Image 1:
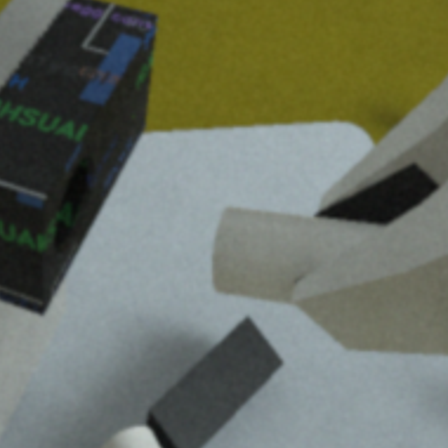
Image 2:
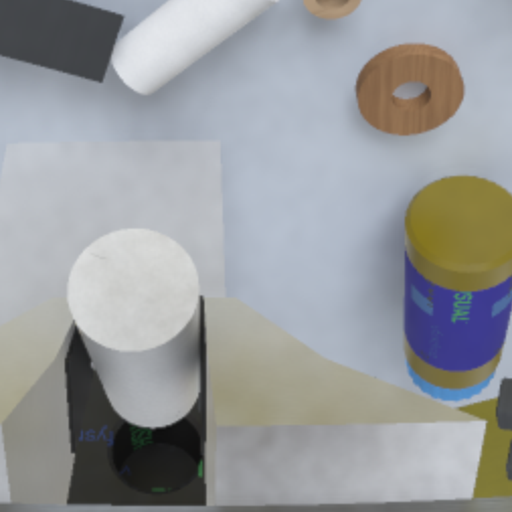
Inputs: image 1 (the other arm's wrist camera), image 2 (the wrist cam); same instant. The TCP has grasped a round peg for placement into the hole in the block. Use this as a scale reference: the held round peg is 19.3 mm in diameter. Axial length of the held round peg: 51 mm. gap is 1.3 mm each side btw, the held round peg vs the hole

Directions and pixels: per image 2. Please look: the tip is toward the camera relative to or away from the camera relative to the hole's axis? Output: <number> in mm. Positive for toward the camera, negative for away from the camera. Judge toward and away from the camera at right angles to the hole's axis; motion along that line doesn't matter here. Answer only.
1.3

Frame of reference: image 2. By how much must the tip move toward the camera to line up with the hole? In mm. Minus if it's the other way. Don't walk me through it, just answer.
-1.3

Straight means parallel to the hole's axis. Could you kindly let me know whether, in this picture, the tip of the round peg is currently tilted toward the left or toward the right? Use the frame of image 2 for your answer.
The tip is tilted toward the right.

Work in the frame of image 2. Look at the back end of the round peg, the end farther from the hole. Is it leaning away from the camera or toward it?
Toward it

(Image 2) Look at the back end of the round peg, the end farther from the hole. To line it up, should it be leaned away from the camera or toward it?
Away
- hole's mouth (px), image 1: [74, 204]
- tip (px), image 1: [223, 249]
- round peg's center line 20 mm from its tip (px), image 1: [316, 263]
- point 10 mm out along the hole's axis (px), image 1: [114, 217]
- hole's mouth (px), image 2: [156, 447]
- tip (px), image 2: [152, 381]
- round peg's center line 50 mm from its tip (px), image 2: [133, 289]
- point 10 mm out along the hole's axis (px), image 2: [155, 430]
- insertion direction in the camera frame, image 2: [0.00, 0.55, 0.83]
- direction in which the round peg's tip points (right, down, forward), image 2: [0.02, 0.35, 0.94]
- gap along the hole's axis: 35.9 mm
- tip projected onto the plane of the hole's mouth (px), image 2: [158, 452]
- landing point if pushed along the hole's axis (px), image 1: [74, 201]

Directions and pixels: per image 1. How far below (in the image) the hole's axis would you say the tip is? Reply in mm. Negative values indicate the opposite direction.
-0.6
